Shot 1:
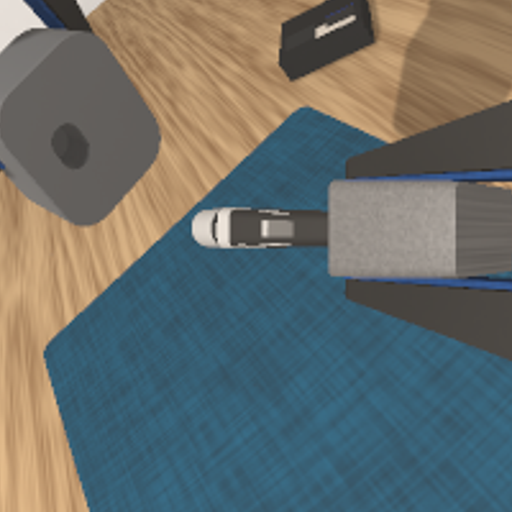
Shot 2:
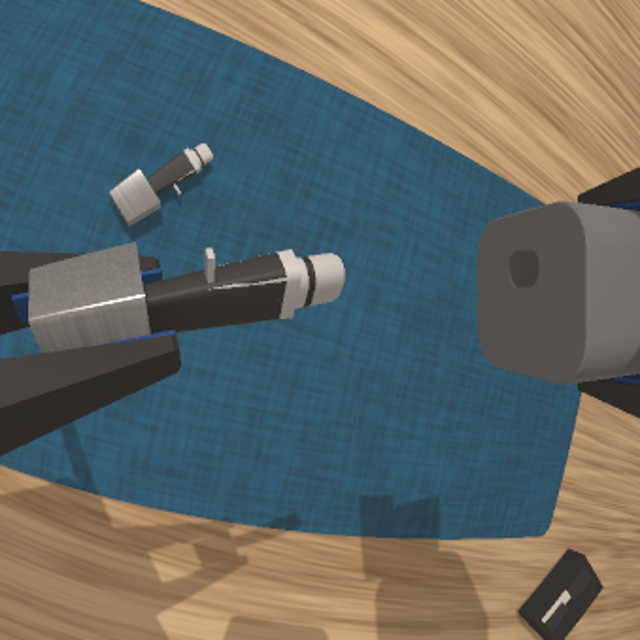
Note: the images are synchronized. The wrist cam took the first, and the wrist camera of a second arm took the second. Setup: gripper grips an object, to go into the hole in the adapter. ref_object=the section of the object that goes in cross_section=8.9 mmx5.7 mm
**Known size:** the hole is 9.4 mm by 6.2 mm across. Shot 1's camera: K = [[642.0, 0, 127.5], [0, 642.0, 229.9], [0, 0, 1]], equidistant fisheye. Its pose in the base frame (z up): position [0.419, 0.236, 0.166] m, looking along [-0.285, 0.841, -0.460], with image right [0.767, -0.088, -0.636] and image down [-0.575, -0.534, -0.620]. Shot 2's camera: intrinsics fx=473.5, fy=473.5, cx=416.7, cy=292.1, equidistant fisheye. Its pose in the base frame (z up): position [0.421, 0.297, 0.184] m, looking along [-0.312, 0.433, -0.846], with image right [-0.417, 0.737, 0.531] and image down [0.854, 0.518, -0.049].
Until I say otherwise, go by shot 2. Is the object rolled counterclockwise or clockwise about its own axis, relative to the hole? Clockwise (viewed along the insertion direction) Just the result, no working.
Counterclockwise
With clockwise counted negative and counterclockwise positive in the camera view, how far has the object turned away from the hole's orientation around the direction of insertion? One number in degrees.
+40.0°
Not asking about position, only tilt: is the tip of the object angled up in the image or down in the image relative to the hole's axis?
Up
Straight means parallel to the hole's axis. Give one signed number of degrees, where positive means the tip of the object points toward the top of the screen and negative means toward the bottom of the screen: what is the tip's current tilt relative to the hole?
9.1
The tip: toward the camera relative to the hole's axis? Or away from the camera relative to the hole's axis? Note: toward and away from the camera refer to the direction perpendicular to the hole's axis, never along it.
Away
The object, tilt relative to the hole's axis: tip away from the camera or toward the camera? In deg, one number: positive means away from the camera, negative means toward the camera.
15.3
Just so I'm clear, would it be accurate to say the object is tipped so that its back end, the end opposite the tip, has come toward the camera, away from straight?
Yes
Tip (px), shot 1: [211, 228]
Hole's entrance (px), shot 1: [71, 146]
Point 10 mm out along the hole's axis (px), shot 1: [103, 158]
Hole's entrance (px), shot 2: [523, 268]
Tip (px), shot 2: [335, 276]
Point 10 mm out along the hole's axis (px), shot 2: [466, 267]
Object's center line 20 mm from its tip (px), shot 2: [215, 298]
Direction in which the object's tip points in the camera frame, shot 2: [0.81, -0.17, 0.55]
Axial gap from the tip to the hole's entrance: 27.7 mm
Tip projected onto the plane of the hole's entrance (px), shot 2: [488, 278]
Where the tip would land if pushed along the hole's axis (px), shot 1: [109, 184]
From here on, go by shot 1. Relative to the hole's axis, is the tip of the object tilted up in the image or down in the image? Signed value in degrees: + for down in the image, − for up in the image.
15.1
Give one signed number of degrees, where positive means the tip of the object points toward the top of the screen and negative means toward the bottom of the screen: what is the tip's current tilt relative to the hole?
-15.1
